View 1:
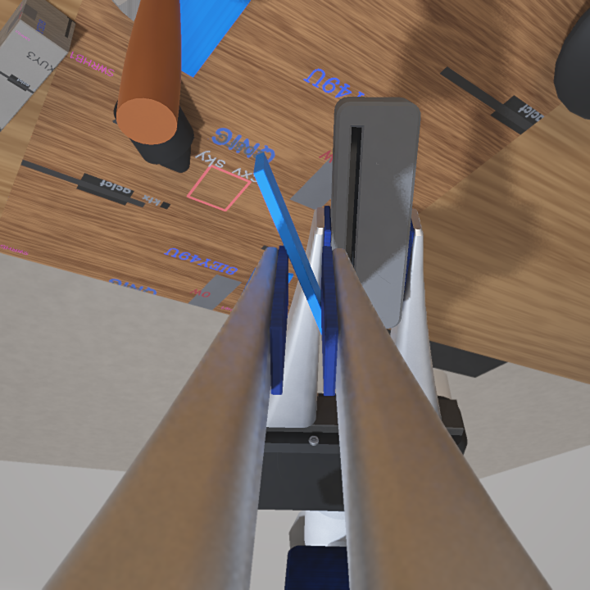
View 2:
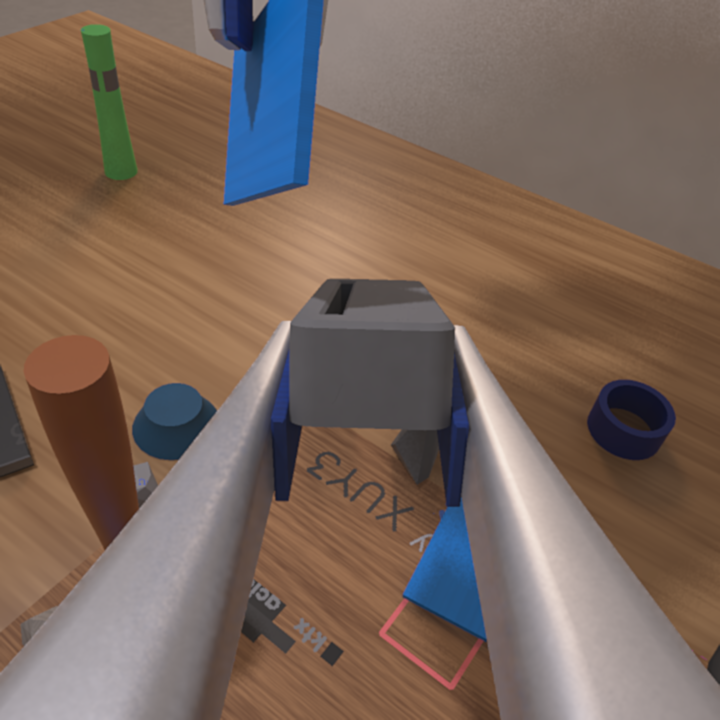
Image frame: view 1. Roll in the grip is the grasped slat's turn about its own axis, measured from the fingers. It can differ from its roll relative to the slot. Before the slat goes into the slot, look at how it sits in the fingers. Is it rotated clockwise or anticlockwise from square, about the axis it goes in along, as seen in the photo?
It's rotated anticlockwise from square.

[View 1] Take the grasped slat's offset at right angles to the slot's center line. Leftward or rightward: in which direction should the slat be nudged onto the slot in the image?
Rightward

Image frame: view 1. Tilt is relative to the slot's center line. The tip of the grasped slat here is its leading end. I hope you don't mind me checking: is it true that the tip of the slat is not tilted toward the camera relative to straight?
Yes

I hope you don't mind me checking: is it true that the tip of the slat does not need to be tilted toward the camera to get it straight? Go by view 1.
No

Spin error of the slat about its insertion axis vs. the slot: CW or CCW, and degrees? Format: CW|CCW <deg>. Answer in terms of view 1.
CCW 22

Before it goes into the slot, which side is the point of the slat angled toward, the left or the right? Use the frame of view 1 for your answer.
It's angled toward the left.
